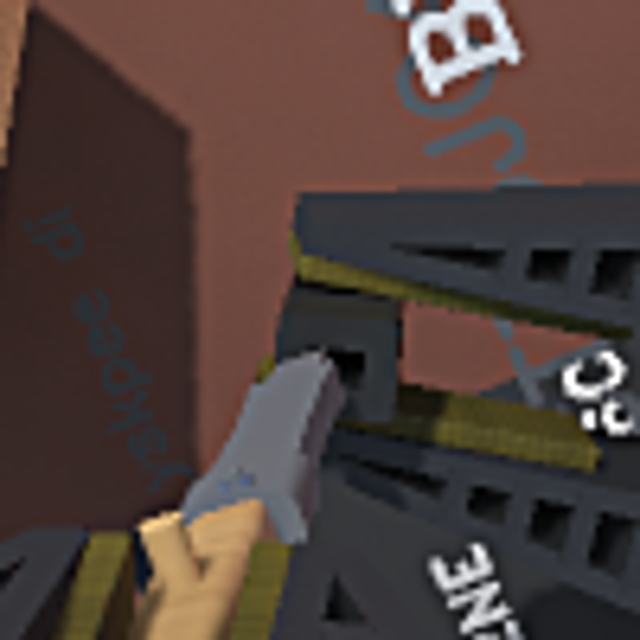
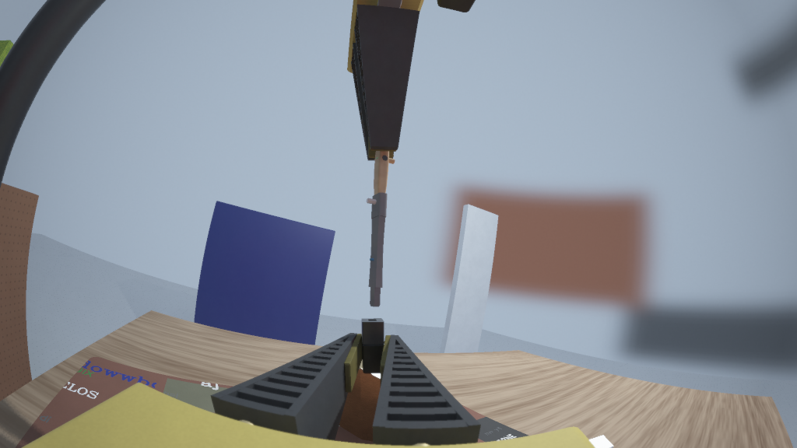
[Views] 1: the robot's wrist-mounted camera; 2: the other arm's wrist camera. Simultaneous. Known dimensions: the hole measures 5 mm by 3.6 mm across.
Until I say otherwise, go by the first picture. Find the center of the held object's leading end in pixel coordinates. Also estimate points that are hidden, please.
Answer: (307, 370)
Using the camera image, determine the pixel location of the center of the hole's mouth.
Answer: (335, 368)
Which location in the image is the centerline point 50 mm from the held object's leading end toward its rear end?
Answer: (241, 526)
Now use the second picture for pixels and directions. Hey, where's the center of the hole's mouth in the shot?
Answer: (372, 320)
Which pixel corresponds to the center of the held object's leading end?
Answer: (374, 306)
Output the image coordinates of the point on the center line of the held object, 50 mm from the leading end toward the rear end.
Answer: (379, 199)
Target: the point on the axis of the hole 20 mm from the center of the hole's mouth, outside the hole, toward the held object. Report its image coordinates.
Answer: (372, 275)
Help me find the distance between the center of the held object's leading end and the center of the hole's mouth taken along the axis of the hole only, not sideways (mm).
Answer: 5.9 mm
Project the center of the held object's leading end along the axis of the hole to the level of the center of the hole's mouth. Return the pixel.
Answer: (374, 319)
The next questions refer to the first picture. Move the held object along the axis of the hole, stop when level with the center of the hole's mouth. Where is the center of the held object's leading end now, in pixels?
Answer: (312, 353)
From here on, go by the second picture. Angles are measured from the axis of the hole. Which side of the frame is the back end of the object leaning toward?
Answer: Right
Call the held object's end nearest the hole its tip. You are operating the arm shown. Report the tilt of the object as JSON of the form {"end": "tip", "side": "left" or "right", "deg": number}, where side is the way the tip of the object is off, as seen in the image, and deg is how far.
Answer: {"end": "tip", "side": "left", "deg": 2}
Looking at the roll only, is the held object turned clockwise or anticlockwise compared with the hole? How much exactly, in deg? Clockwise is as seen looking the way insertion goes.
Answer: Unclear from this view: somewhere between 15 deg anticlockwise and 46 deg anticlockwise. I'd look again from closer, or from another side.
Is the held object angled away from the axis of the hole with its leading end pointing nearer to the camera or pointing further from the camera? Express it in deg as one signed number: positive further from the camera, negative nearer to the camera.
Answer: -1
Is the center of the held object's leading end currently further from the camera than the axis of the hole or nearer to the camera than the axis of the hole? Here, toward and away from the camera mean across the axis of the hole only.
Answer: further
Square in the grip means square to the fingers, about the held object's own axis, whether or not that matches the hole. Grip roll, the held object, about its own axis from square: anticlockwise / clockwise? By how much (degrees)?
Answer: Hard to tell from this view: probably between 3 deg anticlockwise and 34 deg anticlockwise. I'd look again from closer, or from another side.
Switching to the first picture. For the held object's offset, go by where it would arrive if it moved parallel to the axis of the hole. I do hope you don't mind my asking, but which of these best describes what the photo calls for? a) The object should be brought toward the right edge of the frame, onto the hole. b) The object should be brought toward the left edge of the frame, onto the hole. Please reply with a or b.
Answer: a
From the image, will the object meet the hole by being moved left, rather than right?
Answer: No
